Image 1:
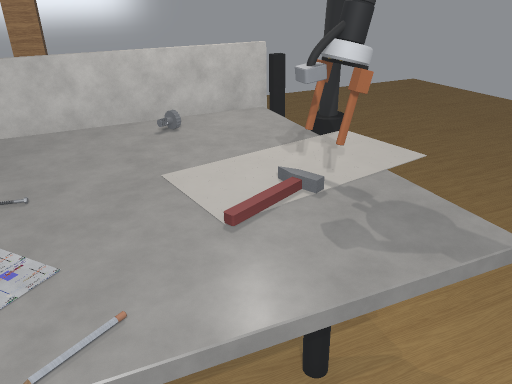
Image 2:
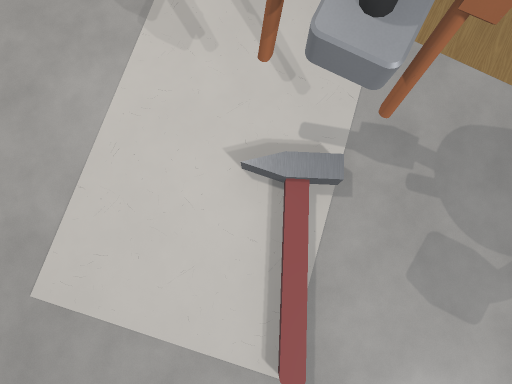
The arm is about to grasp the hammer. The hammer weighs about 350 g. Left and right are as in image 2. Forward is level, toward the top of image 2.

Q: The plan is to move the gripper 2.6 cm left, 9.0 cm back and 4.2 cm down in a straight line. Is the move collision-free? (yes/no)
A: yes
